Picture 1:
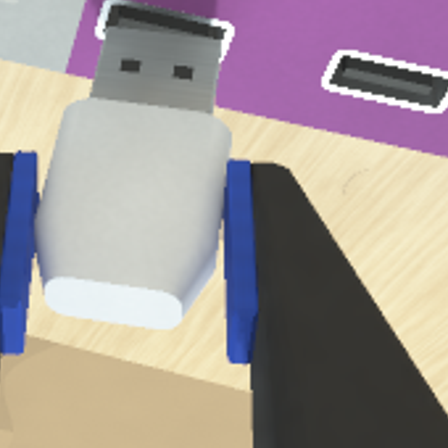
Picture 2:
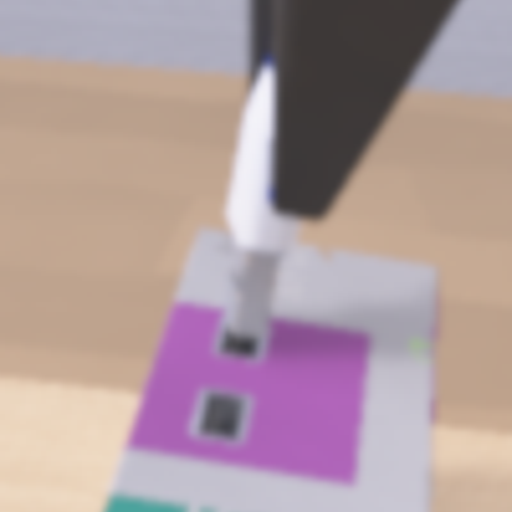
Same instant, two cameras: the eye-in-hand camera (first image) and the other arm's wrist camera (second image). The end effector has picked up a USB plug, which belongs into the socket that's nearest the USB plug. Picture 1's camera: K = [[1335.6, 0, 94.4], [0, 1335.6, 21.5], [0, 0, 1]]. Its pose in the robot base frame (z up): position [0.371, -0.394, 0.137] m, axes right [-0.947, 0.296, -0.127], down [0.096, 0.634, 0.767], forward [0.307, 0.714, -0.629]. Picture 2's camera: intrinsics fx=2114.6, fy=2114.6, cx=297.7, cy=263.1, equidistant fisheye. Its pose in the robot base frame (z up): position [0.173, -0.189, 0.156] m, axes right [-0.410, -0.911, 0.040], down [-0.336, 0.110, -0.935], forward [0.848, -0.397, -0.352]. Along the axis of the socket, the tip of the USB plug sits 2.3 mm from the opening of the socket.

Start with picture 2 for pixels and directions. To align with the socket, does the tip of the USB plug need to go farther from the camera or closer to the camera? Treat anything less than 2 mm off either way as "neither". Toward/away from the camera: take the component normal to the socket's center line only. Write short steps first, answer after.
Picture 2: tip at [243, 321], socket at [242, 337]
Picture 1: tip at [163, 47], socket at [164, 31]
Let g be the gap along the axis, d the offset away from picture 2's camera, and s the offset to the right in picture 2
s ≈ -0.1 mm
In picture 2 it looks 2.0 mm out along the axis: 0.92 g + 0.39 d = 2.0
In picture 1 it looks 0.1 mm across the axis (right is positive): -0.99 d + 0.13 s = 0.1
Solving: g = 2.2 mm, d = -0.1 mm
=> neither
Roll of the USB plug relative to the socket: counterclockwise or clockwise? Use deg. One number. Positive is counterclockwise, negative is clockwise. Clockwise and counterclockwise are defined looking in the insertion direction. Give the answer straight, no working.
11
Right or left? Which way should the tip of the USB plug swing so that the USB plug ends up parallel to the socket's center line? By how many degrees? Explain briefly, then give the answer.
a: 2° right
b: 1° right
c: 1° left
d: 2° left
Tip at [243, 321]
10 mm back along its center line: [257, 249]
If it were straight, that would be at [254, 250]
The difference has a component of 2.9 px right
At about 7.74 px/mm, that's 2.9 / 7.74 = 0.4 mm
Its tail end leans asin(0.4 / 10) = 2° that way, so its tip points left
=> a
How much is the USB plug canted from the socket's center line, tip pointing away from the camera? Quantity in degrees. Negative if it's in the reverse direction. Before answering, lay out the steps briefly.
If it were straight, the USB plug would be seen about 67° from end-on
It's seen about 72° from end-on
Its tail end leans 72 - 67 = 5° farther from the camera, so its tip points closer to the camera
=> -5
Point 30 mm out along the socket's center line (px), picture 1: [141, 268]
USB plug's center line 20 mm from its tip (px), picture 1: [134, 192]
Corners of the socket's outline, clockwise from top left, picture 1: [111, 2], [227, 28], [215, 59], [102, 34]
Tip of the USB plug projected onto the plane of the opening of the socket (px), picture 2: [241, 337]
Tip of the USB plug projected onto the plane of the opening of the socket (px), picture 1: [164, 31]
